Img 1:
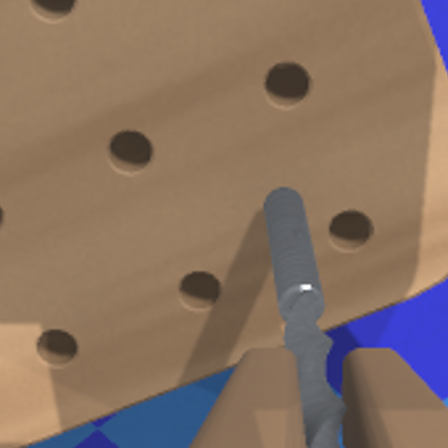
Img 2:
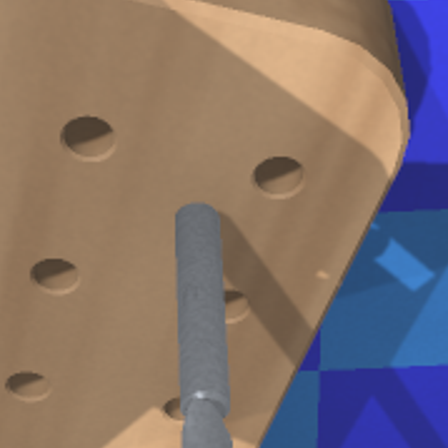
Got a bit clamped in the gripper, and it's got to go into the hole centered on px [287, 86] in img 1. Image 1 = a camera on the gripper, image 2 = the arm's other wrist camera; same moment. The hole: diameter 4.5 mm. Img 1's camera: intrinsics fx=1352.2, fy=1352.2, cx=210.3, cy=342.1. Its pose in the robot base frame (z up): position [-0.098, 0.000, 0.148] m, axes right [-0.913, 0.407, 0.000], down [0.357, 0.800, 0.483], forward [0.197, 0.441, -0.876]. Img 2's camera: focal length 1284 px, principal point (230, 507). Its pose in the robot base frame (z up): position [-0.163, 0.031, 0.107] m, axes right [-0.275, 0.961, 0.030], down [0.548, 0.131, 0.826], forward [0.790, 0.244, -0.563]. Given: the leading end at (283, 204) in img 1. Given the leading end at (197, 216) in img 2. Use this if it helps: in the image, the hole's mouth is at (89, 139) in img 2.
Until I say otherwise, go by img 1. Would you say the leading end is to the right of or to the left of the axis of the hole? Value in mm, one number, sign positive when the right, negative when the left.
-2.0

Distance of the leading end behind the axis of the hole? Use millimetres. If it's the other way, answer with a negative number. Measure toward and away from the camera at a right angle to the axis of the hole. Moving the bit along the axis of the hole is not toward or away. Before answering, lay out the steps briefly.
Img 1: leading end at (283, 204), hole at (287, 86)
Img 2: leading end at (197, 216), hole at (89, 139)
Let g be the gap along the axis, d the offset away from img 1's camera, and s the offset to the right in img 1
s ≈ -2.0 mm
In img 1 it looks 12.0 mm out along the axis: 0.32 g + 0.95 d + 0.02 s = 12.0
In img 2 it looks 6.2 mm out along the axis: 0.64 g + 0.31 d - 0.7 s = 6.2
Solving: g = 1.6 mm, d = 12.1 mm
=> 12.1

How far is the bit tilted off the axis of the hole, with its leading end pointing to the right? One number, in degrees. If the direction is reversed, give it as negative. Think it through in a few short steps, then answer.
Leading end at (283, 204)
30 mm back along its center line: (308, 341)
If it were straight, that would be at (299, 341)
The difference has a component of 8.2 px to the right
At about 11.64 px/mm, that's 8.2 / 11.64 = 0.7 mm
Its tail end leans asin(0.7 / 30) = 1° that way, so its leading end points to the left
=> -1

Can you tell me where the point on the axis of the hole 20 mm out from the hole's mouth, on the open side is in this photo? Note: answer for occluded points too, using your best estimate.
(298, 157)

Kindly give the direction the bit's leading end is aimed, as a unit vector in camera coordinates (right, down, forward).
[-0.02, -0.48, 0.88]

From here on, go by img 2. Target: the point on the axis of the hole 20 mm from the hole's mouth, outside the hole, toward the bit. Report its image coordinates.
(81, 304)

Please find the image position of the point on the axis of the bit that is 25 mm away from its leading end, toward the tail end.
(206, 422)

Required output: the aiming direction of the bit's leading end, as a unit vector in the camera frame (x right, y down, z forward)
[-0.05, -0.81, 0.58]

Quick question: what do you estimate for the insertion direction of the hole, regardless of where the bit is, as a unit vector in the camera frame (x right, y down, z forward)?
[-0.03, -0.83, 0.56]

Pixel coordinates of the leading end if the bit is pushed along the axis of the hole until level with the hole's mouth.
(196, 205)

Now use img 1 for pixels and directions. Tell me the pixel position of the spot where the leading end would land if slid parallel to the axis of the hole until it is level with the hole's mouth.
(282, 198)
